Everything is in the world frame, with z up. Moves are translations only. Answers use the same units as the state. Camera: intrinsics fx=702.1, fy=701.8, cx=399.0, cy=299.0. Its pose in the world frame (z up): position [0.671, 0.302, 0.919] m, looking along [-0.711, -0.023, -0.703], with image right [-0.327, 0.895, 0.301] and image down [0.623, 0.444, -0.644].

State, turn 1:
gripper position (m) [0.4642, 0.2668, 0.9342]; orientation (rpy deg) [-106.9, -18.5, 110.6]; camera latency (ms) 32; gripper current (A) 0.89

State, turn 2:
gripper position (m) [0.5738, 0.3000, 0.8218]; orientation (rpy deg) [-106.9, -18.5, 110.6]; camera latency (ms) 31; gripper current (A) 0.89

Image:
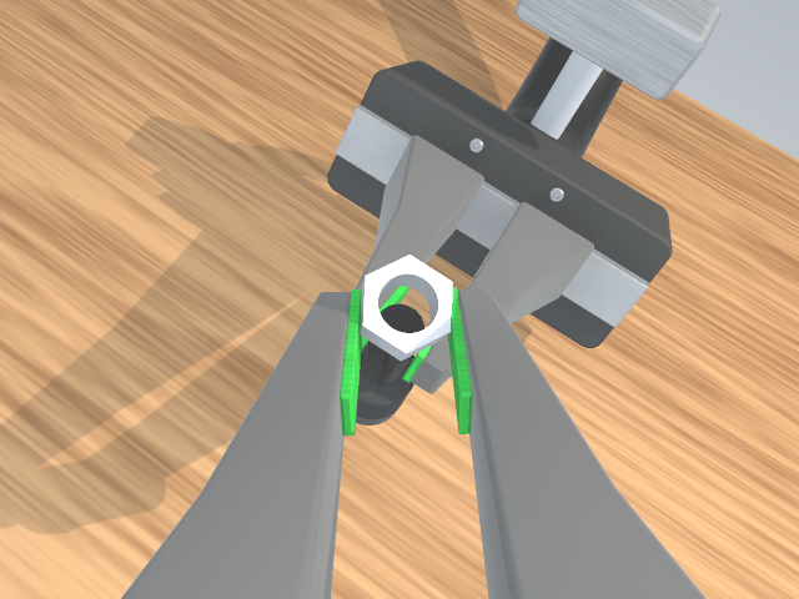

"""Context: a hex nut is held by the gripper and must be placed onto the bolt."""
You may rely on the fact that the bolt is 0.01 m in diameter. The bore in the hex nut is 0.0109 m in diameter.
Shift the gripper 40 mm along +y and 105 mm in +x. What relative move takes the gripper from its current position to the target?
[0.1050, 0.0400, 0.0000]
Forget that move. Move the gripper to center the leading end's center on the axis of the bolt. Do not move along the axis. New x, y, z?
[0.5752, 0.3007, 0.8212]
